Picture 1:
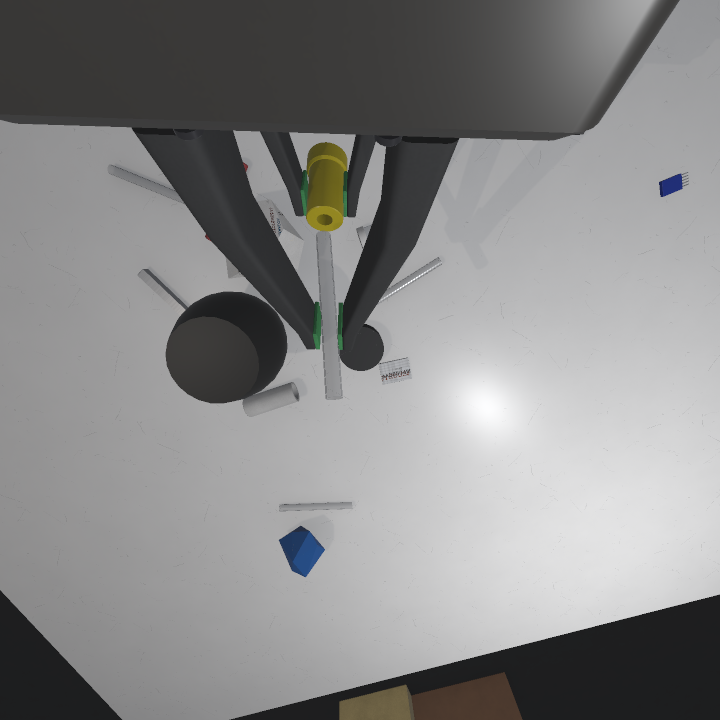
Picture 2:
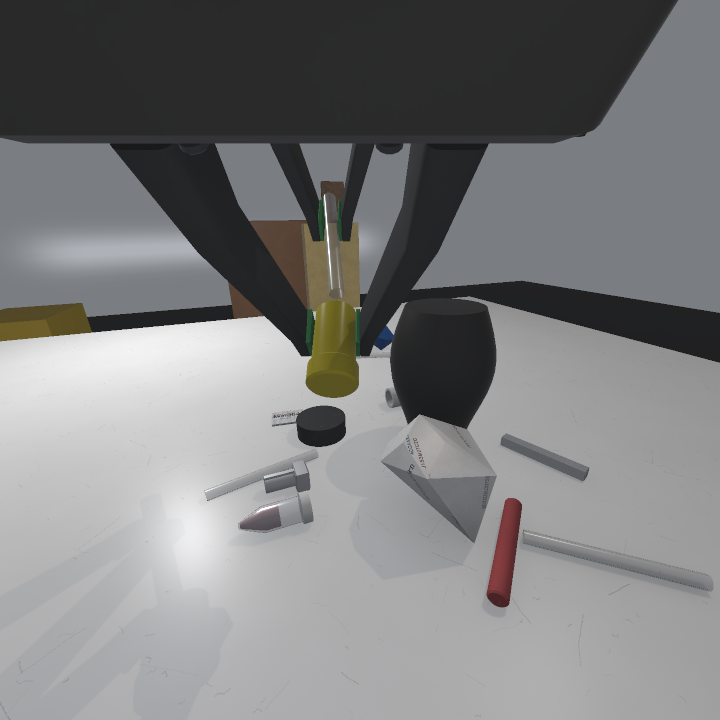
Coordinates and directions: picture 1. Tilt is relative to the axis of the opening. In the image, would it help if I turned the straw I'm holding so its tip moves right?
Yes
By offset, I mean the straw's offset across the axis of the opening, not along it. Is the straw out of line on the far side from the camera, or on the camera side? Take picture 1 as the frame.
On the camera side, 2 mm.
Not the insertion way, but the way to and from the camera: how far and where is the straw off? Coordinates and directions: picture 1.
2 mm too close to the camera
